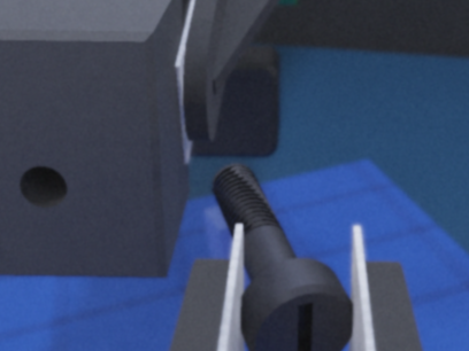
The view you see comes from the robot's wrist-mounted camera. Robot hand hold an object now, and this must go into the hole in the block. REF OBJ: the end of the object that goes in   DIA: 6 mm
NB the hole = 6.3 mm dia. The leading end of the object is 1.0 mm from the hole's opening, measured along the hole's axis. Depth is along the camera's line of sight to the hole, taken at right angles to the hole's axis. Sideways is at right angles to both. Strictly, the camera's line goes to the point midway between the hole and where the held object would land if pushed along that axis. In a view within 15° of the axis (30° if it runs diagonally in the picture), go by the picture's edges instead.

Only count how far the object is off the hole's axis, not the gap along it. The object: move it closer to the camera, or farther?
Farther

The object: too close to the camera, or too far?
Too close

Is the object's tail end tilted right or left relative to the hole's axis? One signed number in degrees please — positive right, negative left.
+18

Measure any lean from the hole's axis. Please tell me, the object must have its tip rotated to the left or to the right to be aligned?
To the right.

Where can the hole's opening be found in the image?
(43, 187)

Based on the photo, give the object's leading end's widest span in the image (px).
45

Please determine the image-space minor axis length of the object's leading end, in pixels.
36

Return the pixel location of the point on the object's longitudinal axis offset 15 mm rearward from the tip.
(264, 249)

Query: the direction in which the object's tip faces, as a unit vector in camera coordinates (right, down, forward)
[-0.31, -0.37, 0.88]

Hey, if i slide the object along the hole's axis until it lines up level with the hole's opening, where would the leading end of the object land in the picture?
(233, 178)

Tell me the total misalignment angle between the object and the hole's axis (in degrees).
19
